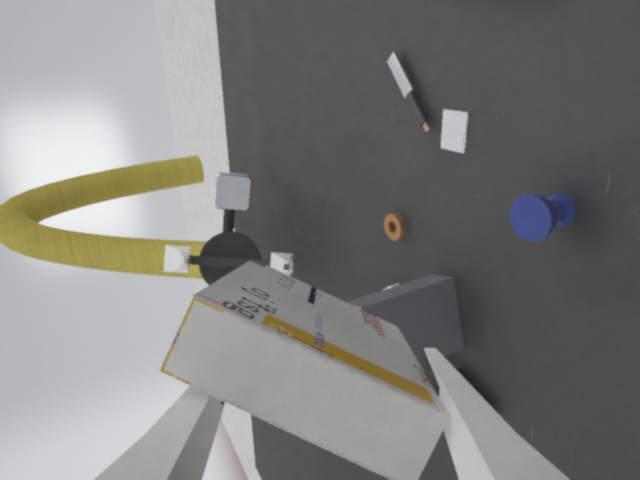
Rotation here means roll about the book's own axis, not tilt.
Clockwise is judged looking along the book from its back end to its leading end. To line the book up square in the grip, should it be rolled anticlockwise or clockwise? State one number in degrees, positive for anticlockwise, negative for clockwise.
26

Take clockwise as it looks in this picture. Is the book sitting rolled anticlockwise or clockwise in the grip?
clockwise

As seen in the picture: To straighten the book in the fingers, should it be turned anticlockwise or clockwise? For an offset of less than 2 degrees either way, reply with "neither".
anticlockwise
